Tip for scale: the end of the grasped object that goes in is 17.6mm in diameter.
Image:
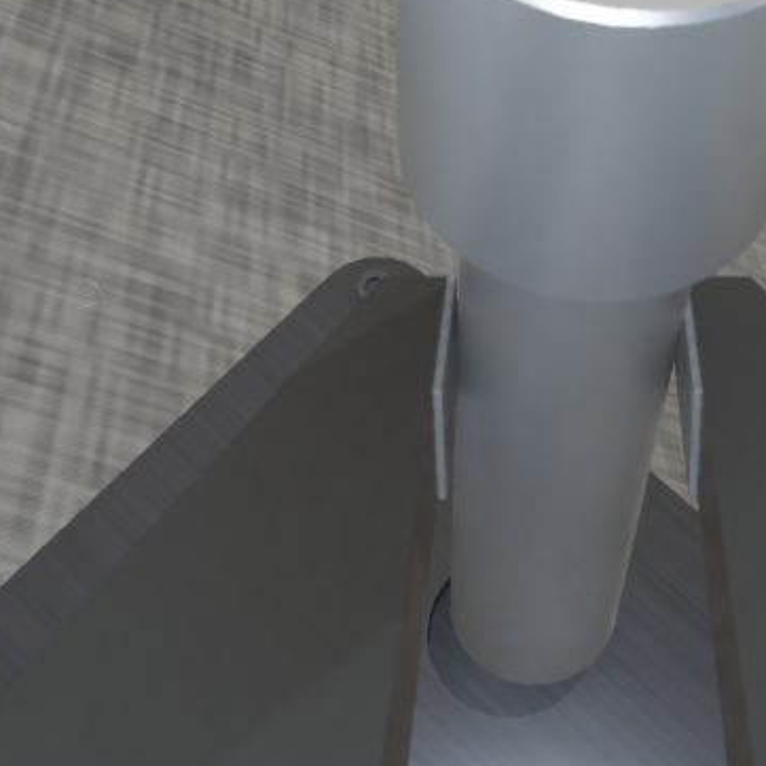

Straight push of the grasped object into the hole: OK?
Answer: Not yet. Tilt the grasped object's back end 3.9° to the left and 12.6° toward the bottom of the picture, pivoting on its tip. Shift the grasped object 3 mm to the left and 1 mm toward the bottom of the picture. Then slide it straight in.
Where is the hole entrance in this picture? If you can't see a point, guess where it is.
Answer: (511, 632)
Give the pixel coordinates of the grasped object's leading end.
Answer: (533, 605)
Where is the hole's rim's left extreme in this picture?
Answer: (427, 632)
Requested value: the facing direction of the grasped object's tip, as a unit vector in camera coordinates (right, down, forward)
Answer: [-0.07, 0.58, 0.81]
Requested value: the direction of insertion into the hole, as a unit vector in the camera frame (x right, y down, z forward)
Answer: [0.00, 0.39, 0.92]
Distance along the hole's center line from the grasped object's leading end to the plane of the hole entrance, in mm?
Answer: Can't tell exactly from nearly end-on: probably 0 to 13 mm. A side view would help.
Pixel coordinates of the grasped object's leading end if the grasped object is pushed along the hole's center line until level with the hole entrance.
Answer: (534, 620)
